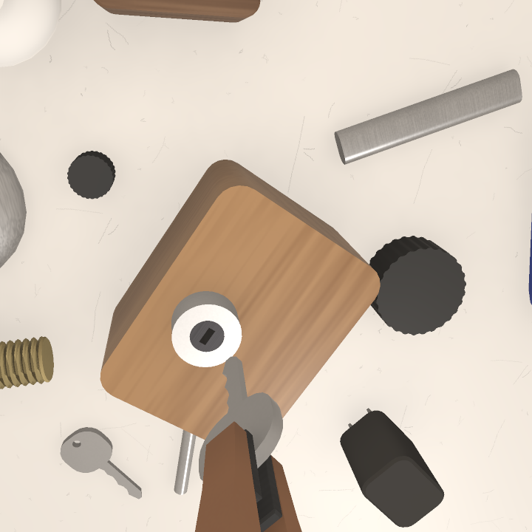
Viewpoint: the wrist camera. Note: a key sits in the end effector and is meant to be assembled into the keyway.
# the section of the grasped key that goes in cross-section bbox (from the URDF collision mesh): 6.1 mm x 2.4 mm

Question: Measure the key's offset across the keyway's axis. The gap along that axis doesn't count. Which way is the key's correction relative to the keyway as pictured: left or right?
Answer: Left

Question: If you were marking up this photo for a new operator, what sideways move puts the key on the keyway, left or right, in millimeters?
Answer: Left, 6 mm

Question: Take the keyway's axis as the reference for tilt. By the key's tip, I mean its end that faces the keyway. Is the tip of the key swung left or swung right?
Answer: It's swung right.

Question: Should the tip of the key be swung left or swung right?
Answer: It should be swung left.

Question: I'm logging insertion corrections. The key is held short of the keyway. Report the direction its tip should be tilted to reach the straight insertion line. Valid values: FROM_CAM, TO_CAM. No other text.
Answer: TO_CAM

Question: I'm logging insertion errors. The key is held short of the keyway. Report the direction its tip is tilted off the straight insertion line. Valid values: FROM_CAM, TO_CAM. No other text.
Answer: FROM_CAM

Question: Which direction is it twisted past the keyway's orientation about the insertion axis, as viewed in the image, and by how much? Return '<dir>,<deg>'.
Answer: clockwise,14

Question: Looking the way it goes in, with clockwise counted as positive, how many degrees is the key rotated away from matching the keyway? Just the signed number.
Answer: +14

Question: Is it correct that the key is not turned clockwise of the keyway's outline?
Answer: No

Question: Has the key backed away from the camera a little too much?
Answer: No
